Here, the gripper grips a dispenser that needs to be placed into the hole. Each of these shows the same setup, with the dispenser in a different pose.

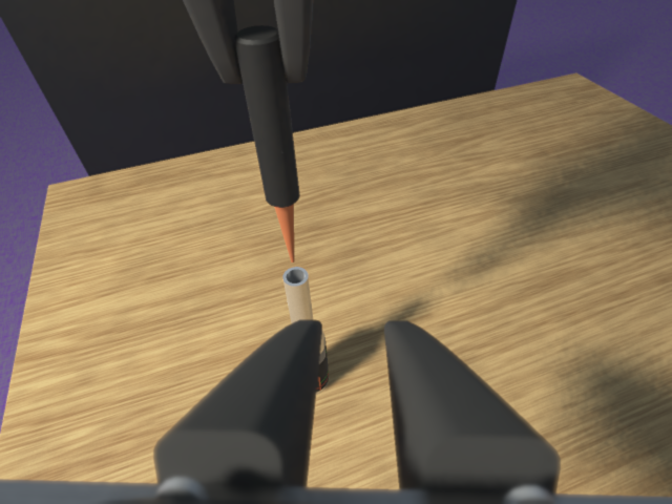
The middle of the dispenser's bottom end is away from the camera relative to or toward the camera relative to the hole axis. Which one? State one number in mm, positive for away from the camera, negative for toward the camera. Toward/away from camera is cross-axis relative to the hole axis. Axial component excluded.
0.0
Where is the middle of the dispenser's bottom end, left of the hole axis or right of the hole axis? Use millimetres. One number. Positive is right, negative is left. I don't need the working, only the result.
-0.2
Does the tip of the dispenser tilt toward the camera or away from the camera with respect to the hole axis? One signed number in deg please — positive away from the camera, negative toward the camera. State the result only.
0.0
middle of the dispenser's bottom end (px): (292, 261)
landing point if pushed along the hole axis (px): (295, 276)
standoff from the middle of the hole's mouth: 11.5 mm

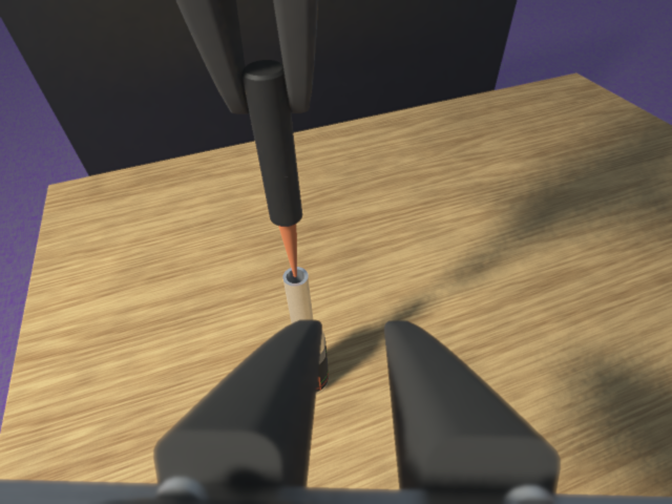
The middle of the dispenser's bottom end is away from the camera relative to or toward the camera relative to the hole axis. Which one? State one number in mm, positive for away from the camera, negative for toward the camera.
0.0
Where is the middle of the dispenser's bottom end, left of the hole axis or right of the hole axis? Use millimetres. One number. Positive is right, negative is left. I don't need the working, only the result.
0.0
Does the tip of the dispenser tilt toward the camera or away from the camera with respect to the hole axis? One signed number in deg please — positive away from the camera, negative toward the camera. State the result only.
0.0
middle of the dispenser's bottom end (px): (295, 275)
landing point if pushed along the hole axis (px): (295, 276)
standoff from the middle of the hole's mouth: 0.6 mm
